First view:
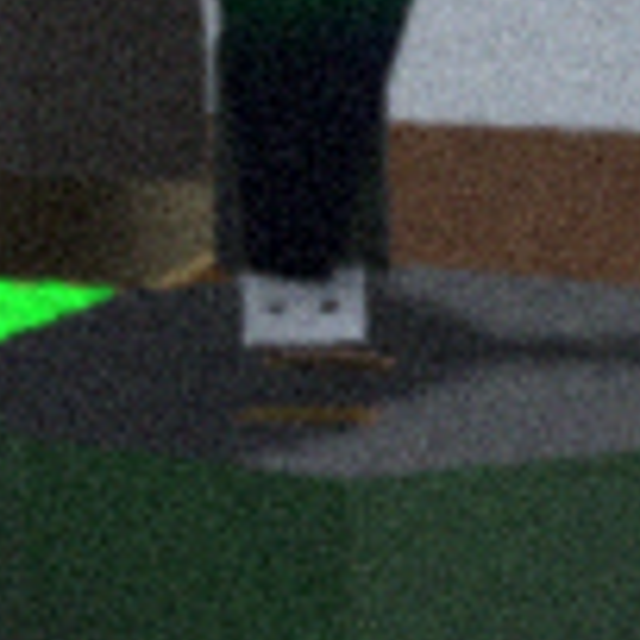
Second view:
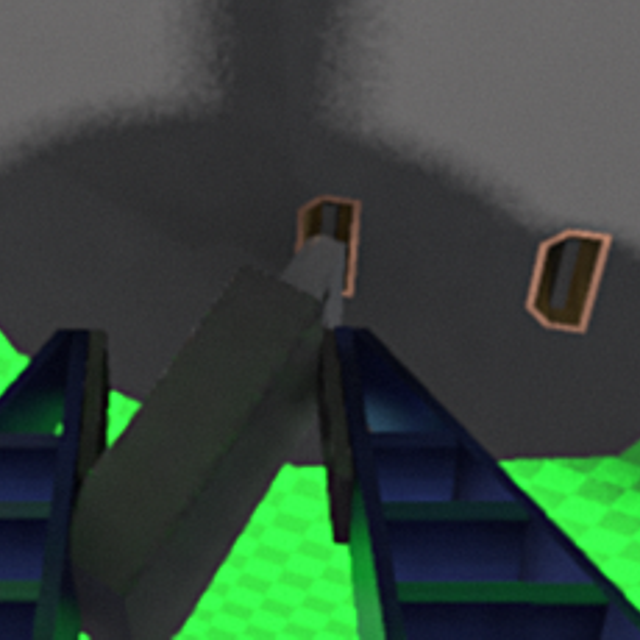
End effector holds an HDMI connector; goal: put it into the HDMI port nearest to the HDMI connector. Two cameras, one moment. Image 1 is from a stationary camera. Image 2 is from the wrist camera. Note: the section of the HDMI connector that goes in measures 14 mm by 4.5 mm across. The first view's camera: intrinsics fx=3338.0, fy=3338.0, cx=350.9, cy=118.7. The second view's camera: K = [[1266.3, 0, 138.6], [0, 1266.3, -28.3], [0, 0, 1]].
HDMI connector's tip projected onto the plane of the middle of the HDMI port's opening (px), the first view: x=305, y=362
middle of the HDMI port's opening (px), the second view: x=326, y=245
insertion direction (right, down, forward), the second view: [0.23, -0.62, 0.75]
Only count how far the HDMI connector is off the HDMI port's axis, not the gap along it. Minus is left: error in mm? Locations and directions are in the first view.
-2.5 mm
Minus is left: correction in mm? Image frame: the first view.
2.5 mm
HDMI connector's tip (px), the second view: x=325, y=274
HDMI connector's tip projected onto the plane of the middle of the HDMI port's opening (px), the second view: x=327, y=260
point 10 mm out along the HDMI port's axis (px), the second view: x=315, y=322
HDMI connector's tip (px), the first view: x=305, y=346
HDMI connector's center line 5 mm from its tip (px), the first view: x=304, y=304
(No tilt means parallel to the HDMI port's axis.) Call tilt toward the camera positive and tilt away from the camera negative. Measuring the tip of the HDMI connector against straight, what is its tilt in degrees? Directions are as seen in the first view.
+22°
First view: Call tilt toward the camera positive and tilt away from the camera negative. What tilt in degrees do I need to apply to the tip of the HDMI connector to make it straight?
-22°
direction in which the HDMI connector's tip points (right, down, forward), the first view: [0.02, 0.98, -0.21]
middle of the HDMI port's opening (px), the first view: x=326, y=362
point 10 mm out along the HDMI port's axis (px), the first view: x=325, y=279
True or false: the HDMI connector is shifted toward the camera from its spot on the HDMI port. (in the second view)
False
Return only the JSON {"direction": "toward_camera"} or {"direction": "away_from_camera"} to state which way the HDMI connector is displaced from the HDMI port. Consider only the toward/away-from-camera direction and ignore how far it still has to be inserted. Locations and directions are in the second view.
{"direction": "away_from_camera"}
